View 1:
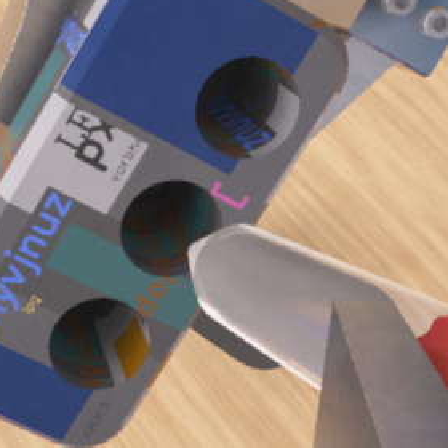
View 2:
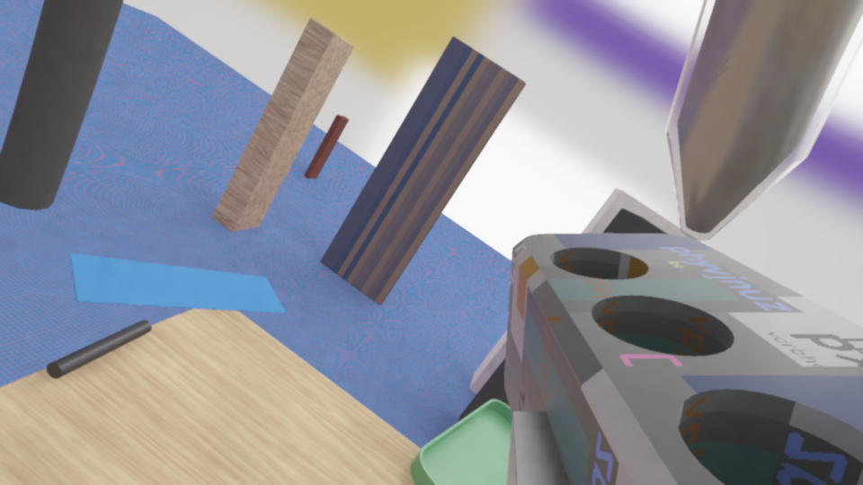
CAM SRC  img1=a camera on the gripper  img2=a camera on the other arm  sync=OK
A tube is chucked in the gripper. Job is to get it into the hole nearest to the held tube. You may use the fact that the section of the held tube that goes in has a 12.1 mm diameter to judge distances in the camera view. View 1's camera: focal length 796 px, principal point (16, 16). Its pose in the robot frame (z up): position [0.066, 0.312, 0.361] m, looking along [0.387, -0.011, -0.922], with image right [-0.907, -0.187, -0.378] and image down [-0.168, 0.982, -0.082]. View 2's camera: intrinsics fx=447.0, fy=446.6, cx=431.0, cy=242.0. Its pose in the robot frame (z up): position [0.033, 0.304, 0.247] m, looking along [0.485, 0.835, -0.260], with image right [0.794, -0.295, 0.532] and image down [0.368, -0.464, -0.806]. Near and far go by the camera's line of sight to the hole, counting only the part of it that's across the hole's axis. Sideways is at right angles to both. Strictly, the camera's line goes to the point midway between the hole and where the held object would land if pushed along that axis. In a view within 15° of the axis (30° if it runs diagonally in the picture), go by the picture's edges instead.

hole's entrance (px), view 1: (171, 229)
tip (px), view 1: (198, 253)
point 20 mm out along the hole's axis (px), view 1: (217, 302)
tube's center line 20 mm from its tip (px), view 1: (281, 296)
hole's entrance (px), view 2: (658, 321)
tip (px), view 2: (696, 233)
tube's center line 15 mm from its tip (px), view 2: (749, 96)
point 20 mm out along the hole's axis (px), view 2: (686, 158)
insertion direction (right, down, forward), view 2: [0.00, 0.95, 0.30]
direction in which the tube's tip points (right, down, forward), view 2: [0.00, 0.83, 0.56]
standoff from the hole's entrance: 12.1 mm
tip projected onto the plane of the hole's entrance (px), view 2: (677, 330)
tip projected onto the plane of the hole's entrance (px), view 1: (172, 213)
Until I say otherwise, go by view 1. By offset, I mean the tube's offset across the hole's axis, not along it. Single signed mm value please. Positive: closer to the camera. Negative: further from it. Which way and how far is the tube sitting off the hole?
2.1
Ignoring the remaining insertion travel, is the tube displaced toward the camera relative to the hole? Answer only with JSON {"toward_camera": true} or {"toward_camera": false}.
{"toward_camera": true}
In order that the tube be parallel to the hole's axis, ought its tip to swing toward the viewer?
yes
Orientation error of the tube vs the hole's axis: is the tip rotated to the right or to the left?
left
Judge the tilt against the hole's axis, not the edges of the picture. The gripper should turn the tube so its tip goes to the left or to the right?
So the tip goes to the right.
